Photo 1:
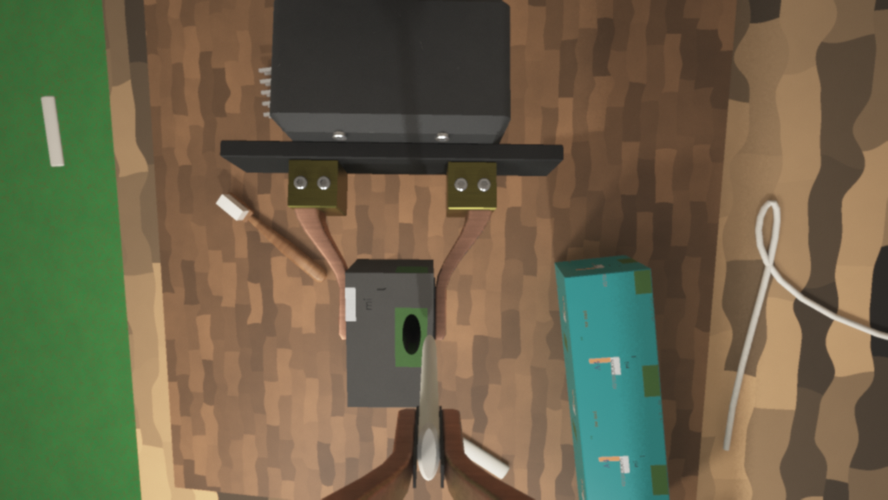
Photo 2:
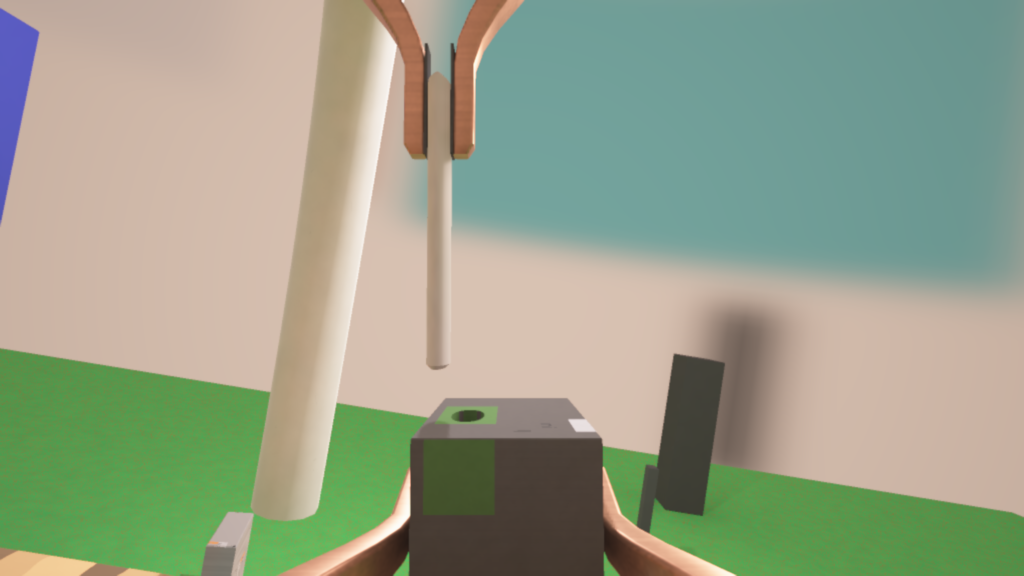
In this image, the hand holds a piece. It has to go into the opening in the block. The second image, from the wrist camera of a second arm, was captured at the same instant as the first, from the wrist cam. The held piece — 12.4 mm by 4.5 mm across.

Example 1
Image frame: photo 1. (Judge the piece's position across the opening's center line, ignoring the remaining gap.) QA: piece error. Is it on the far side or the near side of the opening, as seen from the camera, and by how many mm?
Far side, 3 mm
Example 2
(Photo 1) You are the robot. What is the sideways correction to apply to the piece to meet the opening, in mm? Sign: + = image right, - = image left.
-6 mm
